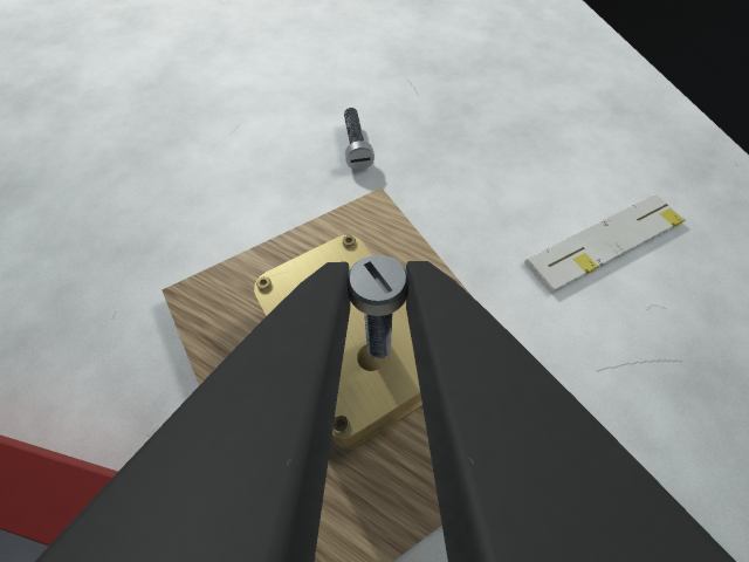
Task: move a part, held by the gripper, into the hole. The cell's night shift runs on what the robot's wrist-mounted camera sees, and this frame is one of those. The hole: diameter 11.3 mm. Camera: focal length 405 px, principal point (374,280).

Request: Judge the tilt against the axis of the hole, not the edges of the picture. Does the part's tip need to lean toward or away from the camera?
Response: It needs to lean away from the camera.
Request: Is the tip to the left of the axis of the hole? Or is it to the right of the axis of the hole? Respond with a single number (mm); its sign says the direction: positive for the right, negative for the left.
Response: +3
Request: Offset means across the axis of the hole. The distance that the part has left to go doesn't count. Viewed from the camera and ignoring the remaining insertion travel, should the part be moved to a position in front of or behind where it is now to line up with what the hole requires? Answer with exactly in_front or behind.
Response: in_front
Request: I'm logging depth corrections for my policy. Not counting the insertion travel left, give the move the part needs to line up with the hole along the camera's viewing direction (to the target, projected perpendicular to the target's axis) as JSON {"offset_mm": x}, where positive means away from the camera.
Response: {"offset_mm": -4}
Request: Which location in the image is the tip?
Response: (379,347)
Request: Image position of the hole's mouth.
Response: (371,357)
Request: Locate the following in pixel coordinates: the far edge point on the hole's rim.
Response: (370,343)
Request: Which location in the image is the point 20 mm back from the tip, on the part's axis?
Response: (378,322)
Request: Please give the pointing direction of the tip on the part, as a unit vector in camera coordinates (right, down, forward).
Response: [0.02, 0.58, 0.81]
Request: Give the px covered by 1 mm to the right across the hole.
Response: 2.5
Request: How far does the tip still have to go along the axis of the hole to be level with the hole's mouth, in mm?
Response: 1 mm
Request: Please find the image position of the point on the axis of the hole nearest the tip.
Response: (371,356)
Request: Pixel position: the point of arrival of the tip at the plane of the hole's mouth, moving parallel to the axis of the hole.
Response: (379,348)
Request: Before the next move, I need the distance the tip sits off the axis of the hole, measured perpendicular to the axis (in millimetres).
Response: 5 mm
